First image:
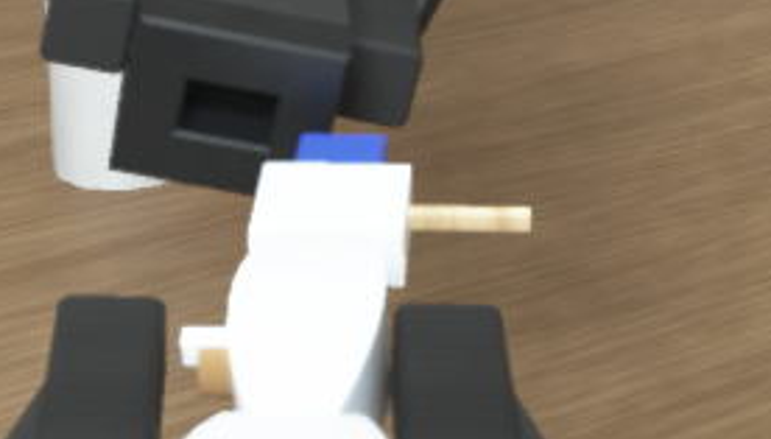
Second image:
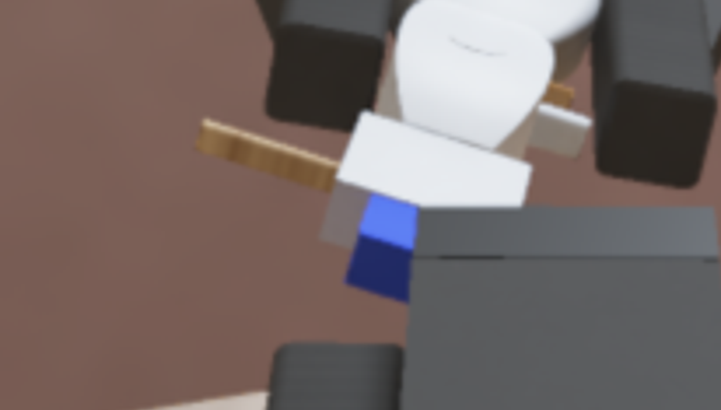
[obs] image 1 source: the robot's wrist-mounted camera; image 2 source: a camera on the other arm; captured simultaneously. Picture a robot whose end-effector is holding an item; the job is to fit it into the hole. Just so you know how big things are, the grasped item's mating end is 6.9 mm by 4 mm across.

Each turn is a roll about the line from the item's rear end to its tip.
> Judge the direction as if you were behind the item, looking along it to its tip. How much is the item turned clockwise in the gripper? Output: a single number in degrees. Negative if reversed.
-5.7
